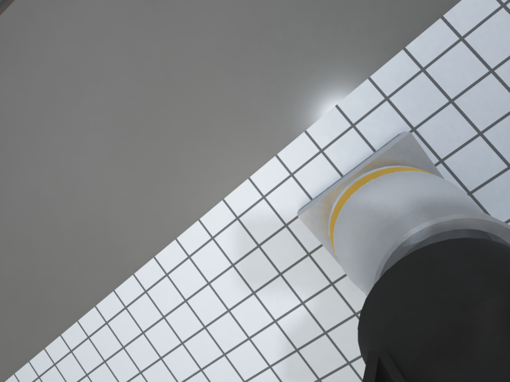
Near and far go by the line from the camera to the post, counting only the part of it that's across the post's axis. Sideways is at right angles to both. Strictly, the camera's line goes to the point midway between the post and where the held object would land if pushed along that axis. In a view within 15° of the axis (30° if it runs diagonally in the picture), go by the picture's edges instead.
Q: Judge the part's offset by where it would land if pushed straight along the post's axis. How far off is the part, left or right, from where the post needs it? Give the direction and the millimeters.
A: 9.0 mm left

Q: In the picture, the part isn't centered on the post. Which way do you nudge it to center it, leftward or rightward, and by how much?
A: Rightward, 9.0 mm

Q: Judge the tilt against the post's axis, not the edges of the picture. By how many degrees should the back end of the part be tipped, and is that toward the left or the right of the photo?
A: 5.4°, toward the left.

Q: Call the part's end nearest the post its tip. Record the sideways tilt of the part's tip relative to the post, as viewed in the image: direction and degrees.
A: Left, 5.4°

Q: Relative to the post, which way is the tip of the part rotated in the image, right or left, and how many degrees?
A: Left, 5.4 degrees
